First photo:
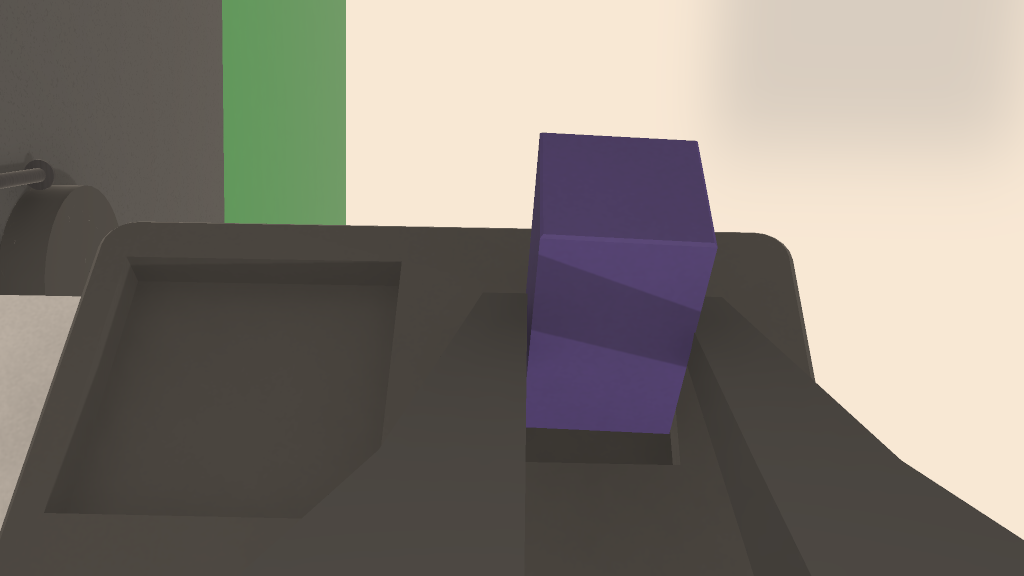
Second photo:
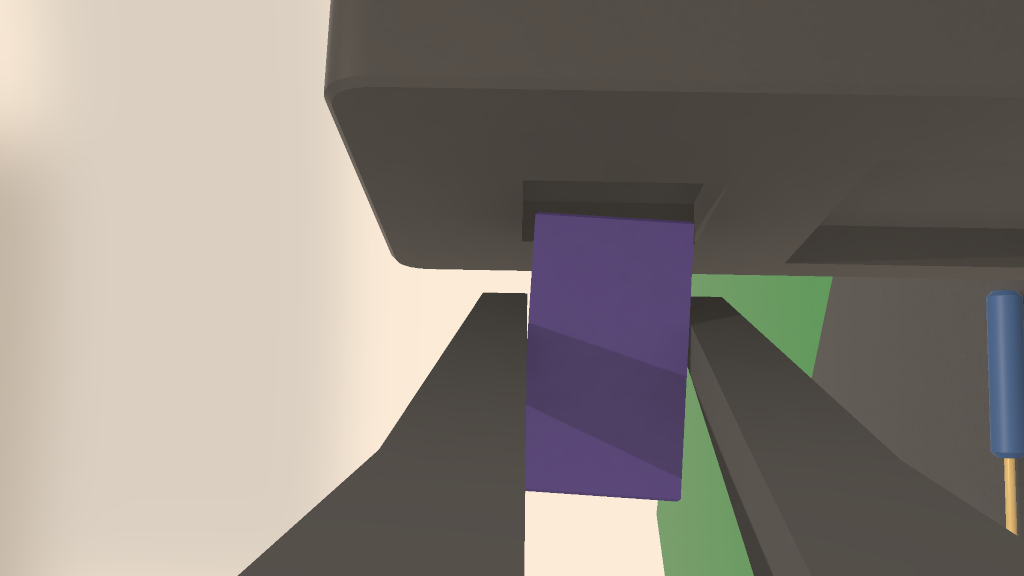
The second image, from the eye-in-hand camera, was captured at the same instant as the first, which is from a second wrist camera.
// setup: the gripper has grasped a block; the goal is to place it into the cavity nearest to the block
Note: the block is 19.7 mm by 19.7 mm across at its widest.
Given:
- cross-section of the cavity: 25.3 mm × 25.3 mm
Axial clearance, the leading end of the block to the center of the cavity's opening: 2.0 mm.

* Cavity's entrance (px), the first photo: (584, 383)
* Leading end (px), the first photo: (592, 376)
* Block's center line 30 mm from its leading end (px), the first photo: (619, 212)
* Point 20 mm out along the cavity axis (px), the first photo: (593, 299)
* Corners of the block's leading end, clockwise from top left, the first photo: (523, 322), (656, 328), (668, 435), (521, 428)
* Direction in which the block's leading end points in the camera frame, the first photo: [-0.05, 0.71, 0.70]
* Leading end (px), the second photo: (608, 229)
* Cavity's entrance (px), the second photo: (616, 215)
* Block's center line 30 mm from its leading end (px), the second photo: (595, 455)
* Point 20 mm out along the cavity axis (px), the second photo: (616, 362)
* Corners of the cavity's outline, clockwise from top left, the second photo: (522, 180), (729, 183), (694, 244), (521, 241)
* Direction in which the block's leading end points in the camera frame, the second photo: [0.07, -0.99, 0.10]
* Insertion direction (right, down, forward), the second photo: [0.02, -0.97, 0.25]
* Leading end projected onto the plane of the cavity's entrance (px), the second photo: (608, 215)
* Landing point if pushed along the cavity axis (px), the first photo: (591, 383)
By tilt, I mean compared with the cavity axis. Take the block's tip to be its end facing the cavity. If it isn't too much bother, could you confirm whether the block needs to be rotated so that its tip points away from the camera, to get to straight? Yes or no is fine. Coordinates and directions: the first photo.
Yes
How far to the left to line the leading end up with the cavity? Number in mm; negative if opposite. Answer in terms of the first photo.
1.0
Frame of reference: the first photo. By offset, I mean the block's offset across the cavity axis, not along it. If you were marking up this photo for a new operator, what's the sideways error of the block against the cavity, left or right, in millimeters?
Right, 1.0 mm
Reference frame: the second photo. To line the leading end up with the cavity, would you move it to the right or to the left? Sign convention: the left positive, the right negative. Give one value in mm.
-1.0
